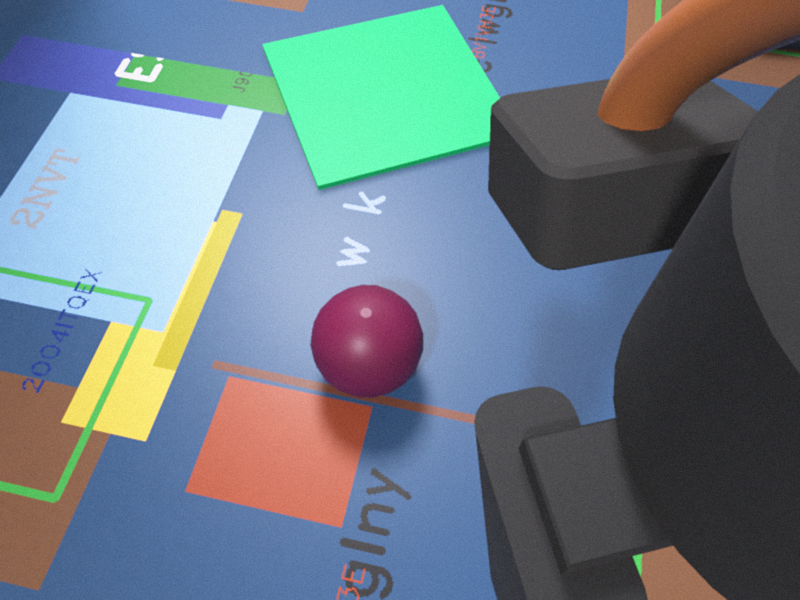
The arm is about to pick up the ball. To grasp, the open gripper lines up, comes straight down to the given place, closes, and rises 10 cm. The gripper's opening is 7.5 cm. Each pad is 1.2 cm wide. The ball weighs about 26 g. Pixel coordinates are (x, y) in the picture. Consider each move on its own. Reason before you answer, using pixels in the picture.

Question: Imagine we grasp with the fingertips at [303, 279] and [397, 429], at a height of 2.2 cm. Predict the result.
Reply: Way in: clear.
The fingers overlap it by 2.1 cm from their tips.
Width at the pads: 4.2 cm
Once gripped, the pads press on it about 20° from head-on.
Weight: about 26 g
Center of mass: [367, 341], 0.9 cm horizontally from the middle of where it's gripped
The pads can hold that.
Answer: It's held firmly, and lifts cleanly.

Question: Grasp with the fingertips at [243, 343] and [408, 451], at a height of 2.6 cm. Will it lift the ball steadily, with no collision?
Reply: Way in: clear.
Between the pads: nothing. They close 0.2 cm to the side of it.
Answer: No

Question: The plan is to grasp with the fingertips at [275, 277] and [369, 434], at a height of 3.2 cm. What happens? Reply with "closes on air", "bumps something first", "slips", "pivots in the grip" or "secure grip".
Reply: Way in: clear.
The fingers overlap it by 0.7 cm from their tips.
They meet a corner or a slope.
That's too steep for friction to hold.
Answer: slips

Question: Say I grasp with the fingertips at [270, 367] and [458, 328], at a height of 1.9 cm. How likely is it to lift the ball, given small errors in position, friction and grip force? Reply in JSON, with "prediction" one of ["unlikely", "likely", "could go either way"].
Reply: Way in: clear.
The fingers overlap it by 2.5 cm from their tips.
Width at the pads: 4.3 cm
Once gripped, the pads press on it head-on.
Weight: about 26 g
Center of mass: [367, 341], 0.2 cm horizontally from the middle of where it's gripped
The pads can hold that.
Answer: {"prediction": "likely"}

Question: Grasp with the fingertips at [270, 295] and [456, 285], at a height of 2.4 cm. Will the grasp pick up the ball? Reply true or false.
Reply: Way in: clear.
The fingers overlap it by 1.2 cm from their tips.
They meet a corner or a slope.
That's too steep for friction to hold.
Answer: false
